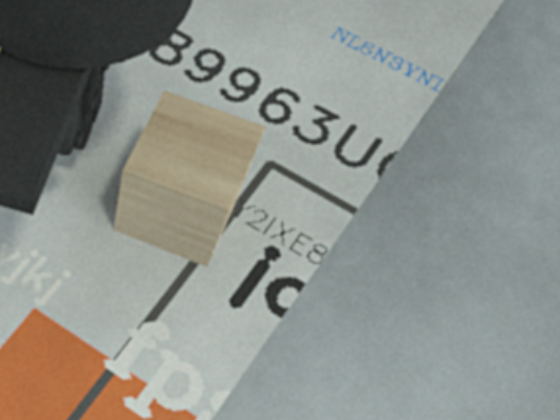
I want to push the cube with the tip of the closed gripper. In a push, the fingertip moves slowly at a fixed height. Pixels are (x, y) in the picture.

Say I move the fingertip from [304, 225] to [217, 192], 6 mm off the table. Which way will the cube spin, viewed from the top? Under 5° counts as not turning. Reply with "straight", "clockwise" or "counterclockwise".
counterclockwise
